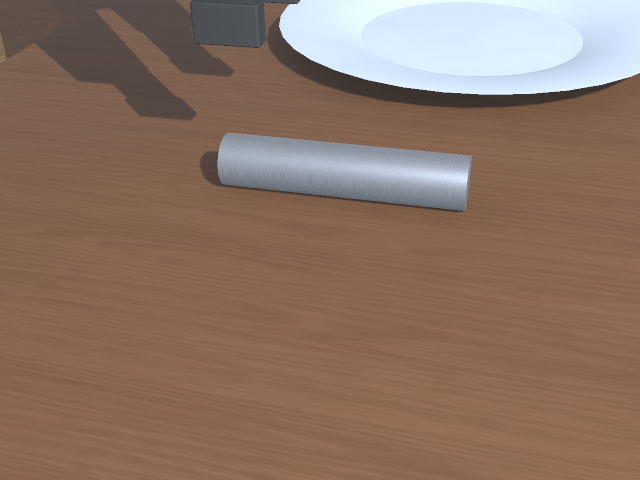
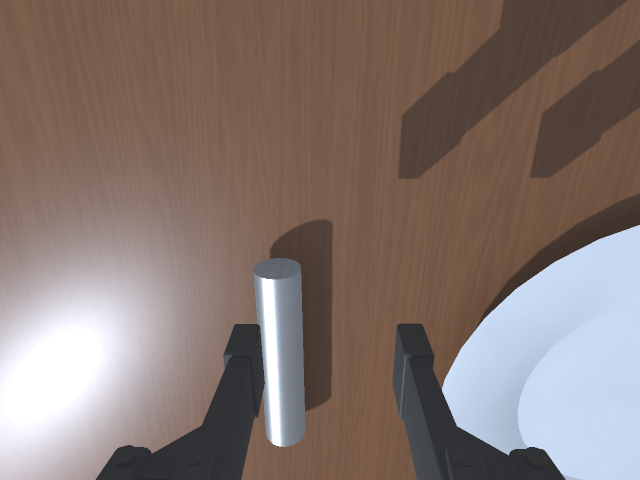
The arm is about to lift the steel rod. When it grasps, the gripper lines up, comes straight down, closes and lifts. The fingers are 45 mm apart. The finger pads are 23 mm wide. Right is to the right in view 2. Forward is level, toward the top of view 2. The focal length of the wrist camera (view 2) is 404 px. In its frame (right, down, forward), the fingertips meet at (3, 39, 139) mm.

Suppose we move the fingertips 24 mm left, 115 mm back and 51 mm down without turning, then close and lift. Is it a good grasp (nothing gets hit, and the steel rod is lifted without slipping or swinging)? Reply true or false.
false

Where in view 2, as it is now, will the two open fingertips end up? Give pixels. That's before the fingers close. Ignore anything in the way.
(245, 459) and (324, 459)
